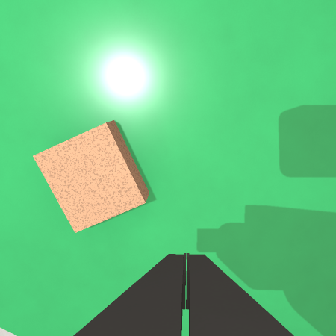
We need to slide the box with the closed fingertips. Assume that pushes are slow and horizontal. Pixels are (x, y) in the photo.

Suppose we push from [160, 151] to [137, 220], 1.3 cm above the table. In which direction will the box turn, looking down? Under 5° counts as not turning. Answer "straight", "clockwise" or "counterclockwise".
clockwise
